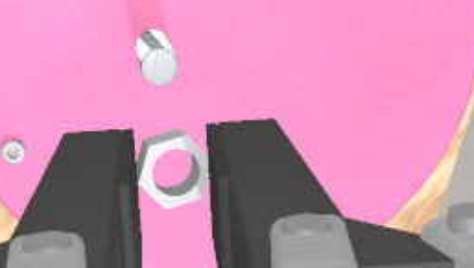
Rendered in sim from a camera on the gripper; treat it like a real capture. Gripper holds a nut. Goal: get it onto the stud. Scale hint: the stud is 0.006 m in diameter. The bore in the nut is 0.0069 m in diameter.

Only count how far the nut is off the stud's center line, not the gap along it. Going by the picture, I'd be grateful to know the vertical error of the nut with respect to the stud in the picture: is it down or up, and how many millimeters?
Down, 12 mm
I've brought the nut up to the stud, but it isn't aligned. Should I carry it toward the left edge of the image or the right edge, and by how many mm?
The left edge, 1 mm
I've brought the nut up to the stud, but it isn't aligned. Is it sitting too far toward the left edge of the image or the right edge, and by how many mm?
The right edge, 1 mm
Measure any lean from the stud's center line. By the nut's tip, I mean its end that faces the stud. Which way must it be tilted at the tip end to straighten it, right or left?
right
